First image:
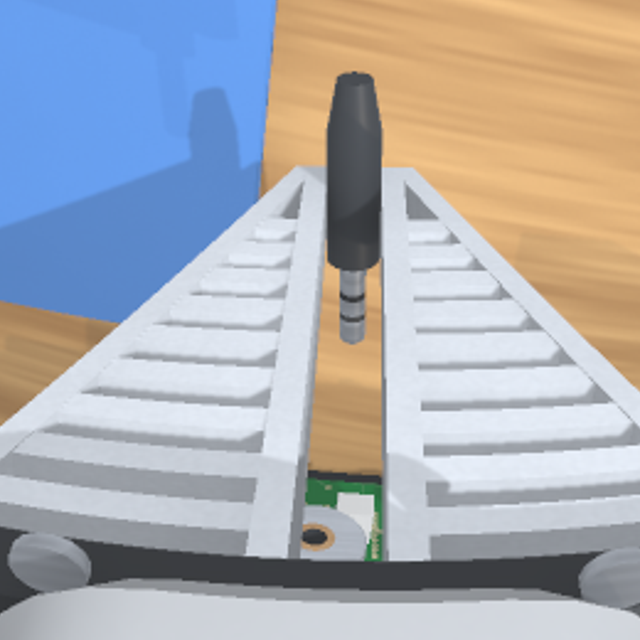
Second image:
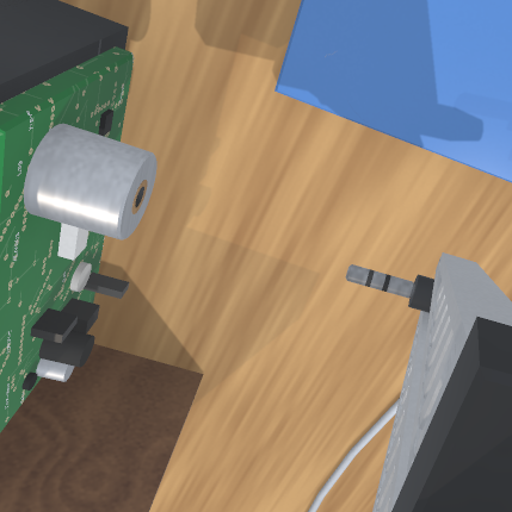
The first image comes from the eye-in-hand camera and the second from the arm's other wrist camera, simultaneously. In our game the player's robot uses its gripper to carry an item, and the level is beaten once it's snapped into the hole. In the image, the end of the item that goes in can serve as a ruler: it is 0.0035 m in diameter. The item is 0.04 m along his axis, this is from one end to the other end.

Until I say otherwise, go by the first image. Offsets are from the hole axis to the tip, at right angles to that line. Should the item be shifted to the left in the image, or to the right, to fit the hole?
It should be shifted to the left.
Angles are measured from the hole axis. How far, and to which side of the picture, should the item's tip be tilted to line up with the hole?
4.9° to the left
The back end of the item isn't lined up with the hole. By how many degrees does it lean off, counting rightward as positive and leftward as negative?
-4.9°
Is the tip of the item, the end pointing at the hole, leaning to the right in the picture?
Yes
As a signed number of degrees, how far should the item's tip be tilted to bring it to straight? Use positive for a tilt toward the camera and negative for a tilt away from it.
+6.4°
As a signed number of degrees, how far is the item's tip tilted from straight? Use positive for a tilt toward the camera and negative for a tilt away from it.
-6.4°
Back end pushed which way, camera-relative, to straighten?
Away from the camera.
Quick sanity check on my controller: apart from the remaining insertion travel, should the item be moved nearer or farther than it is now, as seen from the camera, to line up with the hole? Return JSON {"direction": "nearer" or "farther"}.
{"direction": "farther"}
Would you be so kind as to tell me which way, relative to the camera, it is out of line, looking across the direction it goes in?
Toward the camera
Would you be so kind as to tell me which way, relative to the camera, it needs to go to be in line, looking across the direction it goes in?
Away from the camera
